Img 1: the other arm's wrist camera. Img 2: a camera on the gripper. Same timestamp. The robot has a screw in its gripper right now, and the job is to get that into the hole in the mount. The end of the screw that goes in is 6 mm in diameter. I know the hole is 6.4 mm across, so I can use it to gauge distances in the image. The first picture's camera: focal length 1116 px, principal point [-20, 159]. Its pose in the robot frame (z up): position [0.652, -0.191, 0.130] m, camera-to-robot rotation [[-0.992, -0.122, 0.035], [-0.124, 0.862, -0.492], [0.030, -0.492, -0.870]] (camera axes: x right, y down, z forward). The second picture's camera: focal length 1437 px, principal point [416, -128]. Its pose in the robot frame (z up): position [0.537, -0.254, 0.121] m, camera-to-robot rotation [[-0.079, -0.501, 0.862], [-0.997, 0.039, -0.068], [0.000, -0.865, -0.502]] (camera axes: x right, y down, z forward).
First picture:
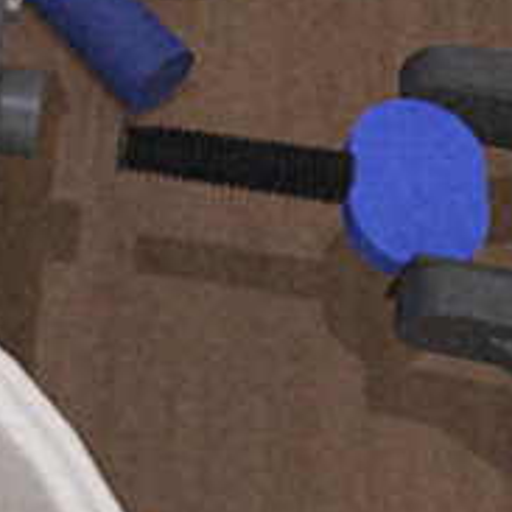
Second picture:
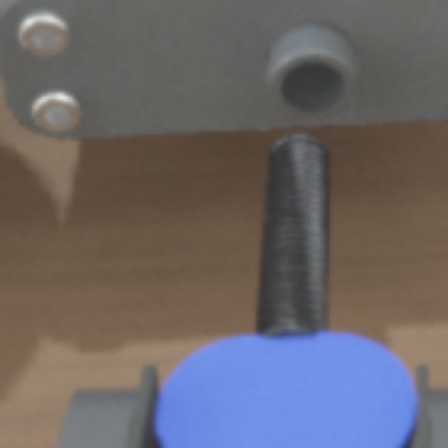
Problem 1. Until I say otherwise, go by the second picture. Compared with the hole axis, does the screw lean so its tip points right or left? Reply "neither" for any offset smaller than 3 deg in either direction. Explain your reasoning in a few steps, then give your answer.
Tip at [299, 157]
30 mm back along its center line: [287, 418]
If it were straight, that would be at [302, 421]
The difference has a component of 15.0 px left
At about 13.17 px/mm, that's 15.0 / 13.17 = 1.1 mm
Its tail end leans asin(1.1 / 30) = 2° that way, so its tip points right
So: neither
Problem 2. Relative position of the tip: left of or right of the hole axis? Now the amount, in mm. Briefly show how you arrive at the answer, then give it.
Tip at [299, 157], hole at [313, 87]
Gap along the axis ≈ 8.6 mm
Pushed straight in, it lands at [298, 99]
Its miss has a component of 14.7 px left
Scale that way ≈ 10.1 px/mm
Offset = 14.7 / 10.1 = 1.5 mm
So: 1.5 mm left
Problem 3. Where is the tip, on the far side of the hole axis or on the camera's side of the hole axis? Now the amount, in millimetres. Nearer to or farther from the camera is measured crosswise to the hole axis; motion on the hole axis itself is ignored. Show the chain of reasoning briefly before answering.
The second picture: tip at [299, 157], hole at [313, 87]
The first picture: tip at [119, 145], hole at [40, 116]
Let g be the gap along the axis, d the offset away from the second picture's camera, and s the offset to the right in the second picture
s ≈ -1.5 mm
In the second picture it looks 6.4 mm out along the axis: 0.62 g + 0.78 d + 0.01 s = 6.4
In the first picture it looks 8.6 mm out along the axis: 1.0 g - 0.01 d - 0.01 s = 8.6
Solving: g = 8.6 mm, d = 1.4 mm
So: 1.4 mm to the far side
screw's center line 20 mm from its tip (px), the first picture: [312, 173]
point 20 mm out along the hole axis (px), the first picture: [232, 139]
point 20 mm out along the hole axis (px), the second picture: [316, 232]
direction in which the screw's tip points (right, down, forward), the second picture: [-0.04, -0.49, 0.87]
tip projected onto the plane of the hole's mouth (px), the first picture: [38, 135]
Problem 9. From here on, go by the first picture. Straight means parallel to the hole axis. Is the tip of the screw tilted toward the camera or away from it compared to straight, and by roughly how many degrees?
Away from the camera, 2°
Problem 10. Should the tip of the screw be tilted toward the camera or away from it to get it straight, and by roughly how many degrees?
Toward the camera, 2°
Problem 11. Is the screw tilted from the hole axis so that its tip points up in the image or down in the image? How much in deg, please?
1 deg up
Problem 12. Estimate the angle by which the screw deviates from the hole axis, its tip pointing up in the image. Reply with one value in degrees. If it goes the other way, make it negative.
1
